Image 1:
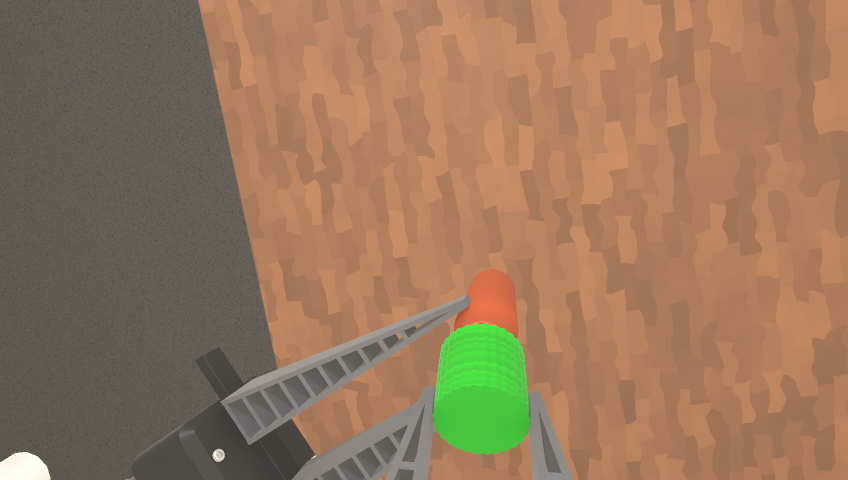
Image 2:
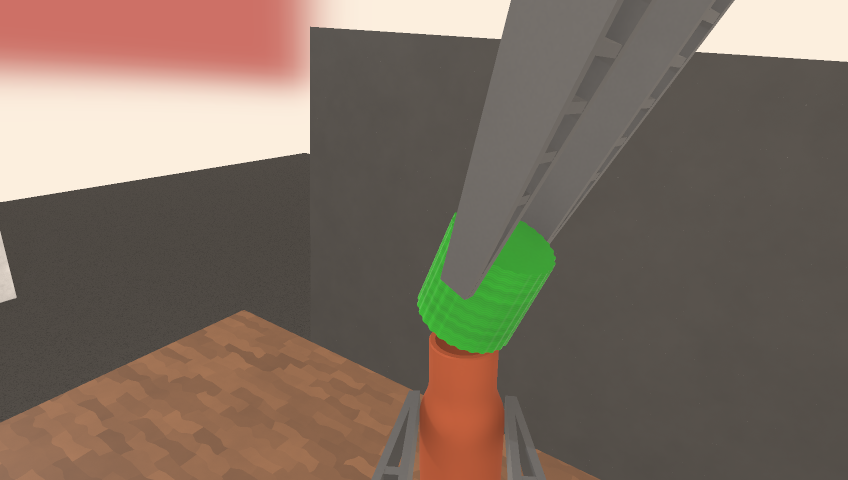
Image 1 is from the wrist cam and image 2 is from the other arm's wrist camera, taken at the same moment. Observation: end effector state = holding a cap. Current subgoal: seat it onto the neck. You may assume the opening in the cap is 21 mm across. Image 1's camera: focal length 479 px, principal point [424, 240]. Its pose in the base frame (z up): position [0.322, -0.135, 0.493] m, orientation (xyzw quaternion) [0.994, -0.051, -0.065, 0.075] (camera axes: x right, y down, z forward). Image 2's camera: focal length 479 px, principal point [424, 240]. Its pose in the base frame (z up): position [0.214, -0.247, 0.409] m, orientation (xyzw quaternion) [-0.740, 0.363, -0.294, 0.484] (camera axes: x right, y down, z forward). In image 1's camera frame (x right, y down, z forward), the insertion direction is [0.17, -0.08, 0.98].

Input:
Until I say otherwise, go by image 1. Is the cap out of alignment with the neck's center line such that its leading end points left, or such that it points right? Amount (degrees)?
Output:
left, 5°

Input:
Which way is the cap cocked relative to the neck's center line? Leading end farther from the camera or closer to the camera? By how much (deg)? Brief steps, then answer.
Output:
If it were straight, the cap would be seen about 18° from end-on
It's seen about 41° from end-on
Its rear end leans 41 - 18 = 23° farther from the camera, so its leading end points closer to the camera
Answer: closer, 23°

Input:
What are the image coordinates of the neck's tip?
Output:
[482, 349]

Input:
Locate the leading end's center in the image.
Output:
[481, 356]

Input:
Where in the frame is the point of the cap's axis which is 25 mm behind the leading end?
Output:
[480, 418]

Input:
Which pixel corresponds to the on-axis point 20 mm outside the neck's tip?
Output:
[479, 370]

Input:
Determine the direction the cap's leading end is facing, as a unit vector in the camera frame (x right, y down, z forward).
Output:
[0.12, -0.47, 0.88]

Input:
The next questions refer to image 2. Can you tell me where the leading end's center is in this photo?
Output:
[464, 314]

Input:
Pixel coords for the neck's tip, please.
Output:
[463, 339]

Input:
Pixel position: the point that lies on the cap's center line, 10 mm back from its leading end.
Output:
[478, 287]

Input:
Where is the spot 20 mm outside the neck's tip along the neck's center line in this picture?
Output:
[465, 272]

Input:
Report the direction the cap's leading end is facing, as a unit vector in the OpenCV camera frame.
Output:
[-0.32, 0.78, 0.53]

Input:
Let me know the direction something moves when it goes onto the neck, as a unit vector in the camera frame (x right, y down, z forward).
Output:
[0.00, 0.94, 0.35]

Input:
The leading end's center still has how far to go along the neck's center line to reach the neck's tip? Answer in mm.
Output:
7.6 mm

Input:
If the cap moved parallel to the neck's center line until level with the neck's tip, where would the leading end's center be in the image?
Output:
[463, 339]

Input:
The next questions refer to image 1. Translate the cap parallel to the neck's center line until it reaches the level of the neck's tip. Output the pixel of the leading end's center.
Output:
[482, 349]

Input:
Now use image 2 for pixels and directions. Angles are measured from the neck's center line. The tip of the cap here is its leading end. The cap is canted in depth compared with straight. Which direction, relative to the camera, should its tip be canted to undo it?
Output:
Toward the camera

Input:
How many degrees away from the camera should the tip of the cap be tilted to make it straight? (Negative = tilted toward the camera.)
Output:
-12°
